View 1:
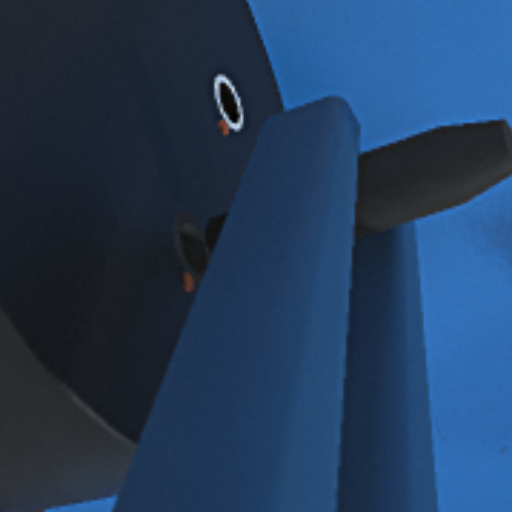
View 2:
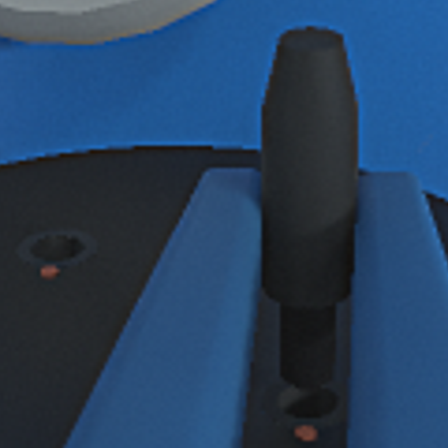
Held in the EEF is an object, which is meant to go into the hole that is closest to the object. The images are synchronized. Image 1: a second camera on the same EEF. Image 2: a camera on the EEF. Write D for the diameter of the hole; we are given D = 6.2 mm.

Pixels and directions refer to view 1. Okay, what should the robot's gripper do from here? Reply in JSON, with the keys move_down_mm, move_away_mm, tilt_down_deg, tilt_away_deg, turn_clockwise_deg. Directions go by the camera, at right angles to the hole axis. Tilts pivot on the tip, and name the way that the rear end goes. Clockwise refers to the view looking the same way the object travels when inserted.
{"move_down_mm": 0.2, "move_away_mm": -0.2, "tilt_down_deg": 0, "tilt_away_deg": 0, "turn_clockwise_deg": 0}
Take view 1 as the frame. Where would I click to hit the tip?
(212, 241)
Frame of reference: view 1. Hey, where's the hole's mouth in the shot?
(193, 249)
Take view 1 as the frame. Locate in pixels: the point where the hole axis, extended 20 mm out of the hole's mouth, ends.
(351, 200)
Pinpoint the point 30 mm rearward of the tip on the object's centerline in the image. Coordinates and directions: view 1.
(455, 163)
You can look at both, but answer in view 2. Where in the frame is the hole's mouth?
(307, 401)
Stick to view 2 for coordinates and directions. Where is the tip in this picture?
(307, 379)
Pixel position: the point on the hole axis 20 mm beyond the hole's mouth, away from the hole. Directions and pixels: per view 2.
(309, 227)
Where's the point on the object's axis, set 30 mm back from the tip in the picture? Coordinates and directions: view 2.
(310, 105)
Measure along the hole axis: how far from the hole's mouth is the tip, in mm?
2.5 mm
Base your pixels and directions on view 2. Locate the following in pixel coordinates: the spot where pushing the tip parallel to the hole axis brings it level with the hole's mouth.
(307, 400)
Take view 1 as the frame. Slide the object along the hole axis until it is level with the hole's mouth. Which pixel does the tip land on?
(194, 247)
